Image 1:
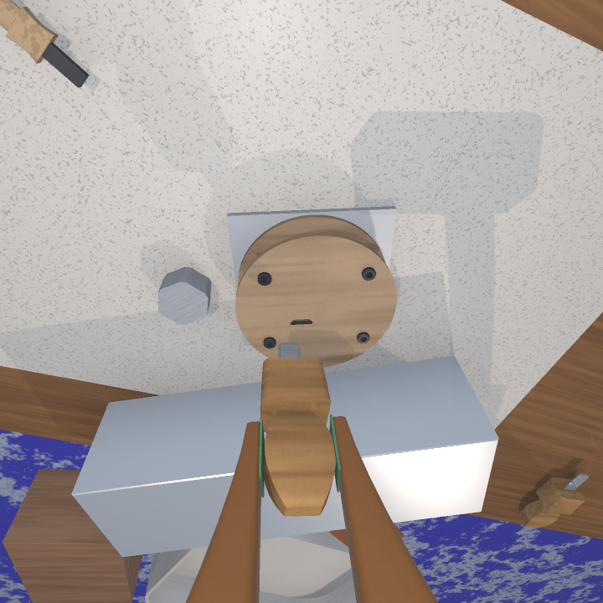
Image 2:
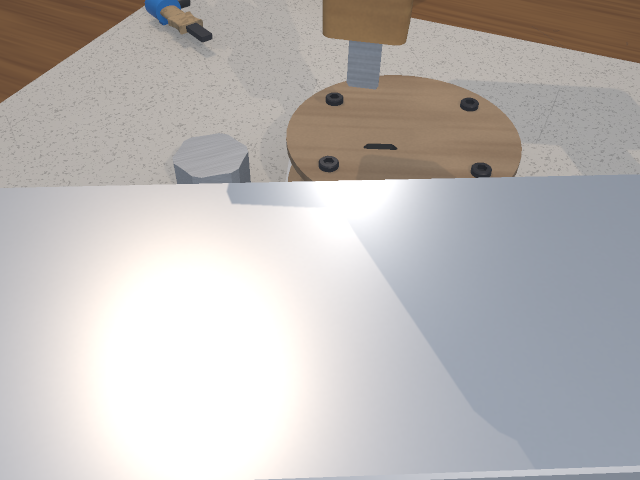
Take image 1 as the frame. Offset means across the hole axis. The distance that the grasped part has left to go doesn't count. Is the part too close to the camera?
Yes.
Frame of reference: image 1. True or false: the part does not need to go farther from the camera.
False
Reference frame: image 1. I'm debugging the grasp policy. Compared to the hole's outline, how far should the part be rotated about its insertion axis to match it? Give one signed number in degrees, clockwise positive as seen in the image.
-7°
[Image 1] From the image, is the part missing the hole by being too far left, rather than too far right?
Yes
